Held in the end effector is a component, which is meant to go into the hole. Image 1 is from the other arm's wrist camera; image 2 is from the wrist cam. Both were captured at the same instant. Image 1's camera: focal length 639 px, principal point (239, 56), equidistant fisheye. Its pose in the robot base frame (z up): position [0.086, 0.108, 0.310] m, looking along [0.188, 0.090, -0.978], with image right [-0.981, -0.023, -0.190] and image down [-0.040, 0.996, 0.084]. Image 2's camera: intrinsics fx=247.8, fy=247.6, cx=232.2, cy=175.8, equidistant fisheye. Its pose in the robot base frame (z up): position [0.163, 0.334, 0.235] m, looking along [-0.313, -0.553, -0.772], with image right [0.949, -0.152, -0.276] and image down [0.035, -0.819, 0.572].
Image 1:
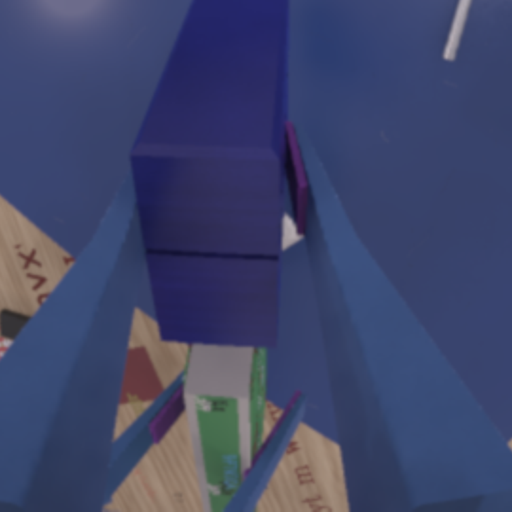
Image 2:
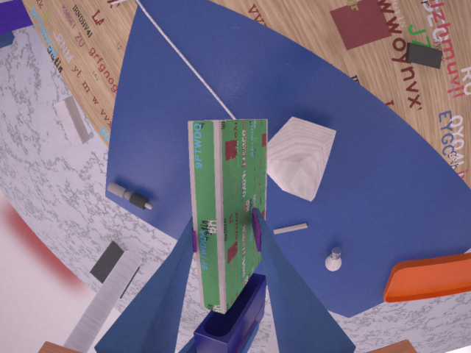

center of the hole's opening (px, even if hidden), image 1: (236, 220)
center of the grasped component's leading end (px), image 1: (230, 288)
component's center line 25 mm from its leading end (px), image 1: (233, 341)
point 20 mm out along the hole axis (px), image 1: (238, 273)
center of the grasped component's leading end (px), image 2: (236, 277)
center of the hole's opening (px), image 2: (235, 301)
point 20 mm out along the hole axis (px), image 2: (234, 280)
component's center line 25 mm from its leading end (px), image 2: (236, 246)
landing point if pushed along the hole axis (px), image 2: (237, 302)
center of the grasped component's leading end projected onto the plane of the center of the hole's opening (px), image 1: (227, 223)

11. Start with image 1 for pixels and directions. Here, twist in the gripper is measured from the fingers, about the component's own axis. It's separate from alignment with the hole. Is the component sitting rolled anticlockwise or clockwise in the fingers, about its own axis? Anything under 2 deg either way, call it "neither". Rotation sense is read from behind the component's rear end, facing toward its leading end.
clockwise

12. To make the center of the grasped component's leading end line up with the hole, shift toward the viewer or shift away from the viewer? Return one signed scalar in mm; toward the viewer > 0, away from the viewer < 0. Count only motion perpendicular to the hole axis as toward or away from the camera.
-1.0

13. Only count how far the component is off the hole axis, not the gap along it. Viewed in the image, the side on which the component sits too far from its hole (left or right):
Left

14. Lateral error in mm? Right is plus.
-2.3 mm

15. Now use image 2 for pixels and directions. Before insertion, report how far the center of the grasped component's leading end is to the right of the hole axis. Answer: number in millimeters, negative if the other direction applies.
1.5

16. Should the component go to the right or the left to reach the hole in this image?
The left
